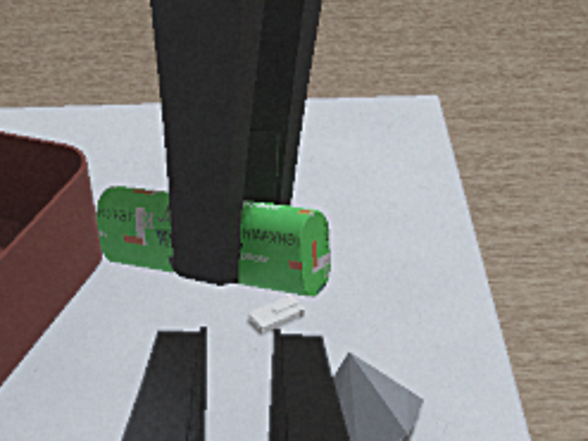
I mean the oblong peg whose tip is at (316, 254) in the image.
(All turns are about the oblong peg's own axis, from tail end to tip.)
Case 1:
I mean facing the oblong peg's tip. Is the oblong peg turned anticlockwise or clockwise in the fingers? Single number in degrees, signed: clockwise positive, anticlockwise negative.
-8
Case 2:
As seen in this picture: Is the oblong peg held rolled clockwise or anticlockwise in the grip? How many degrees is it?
8° anticlockwise
